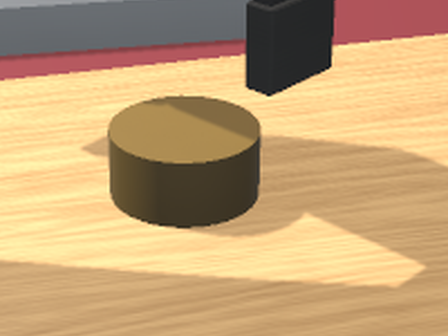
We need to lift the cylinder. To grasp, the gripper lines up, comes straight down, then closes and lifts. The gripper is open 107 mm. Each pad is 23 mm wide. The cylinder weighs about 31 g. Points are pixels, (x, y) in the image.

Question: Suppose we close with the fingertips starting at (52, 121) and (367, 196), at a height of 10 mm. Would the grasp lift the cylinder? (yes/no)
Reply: yes
